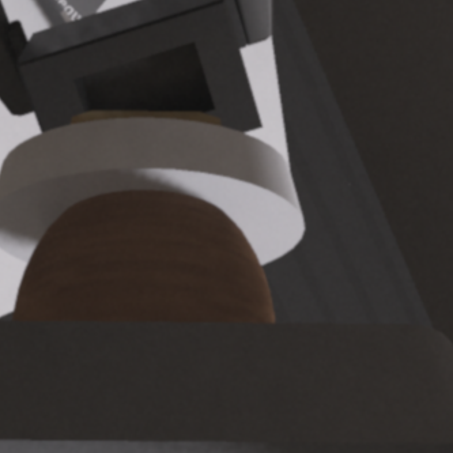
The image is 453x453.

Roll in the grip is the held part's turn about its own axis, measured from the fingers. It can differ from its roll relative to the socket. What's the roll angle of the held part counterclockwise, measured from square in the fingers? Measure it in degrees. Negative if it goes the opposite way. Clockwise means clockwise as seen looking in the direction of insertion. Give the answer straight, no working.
0
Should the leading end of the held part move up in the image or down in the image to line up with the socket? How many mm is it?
Down, 1.3 mm
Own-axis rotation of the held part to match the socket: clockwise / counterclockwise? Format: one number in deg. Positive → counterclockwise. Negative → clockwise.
+18
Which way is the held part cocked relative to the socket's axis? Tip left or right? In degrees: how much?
Right, 1 degree
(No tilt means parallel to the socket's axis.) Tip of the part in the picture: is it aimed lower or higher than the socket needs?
higher
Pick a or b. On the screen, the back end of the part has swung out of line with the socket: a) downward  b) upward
a
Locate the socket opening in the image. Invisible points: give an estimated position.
(144, 94)
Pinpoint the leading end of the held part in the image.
(146, 137)
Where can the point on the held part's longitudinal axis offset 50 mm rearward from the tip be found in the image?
(142, 422)
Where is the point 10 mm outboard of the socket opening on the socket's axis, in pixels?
(145, 112)
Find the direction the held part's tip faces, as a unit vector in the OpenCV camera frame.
[-0.01, -0.43, 0.90]
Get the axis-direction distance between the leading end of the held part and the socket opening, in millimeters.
25.4 mm
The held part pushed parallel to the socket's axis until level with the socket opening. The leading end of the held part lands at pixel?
(144, 86)
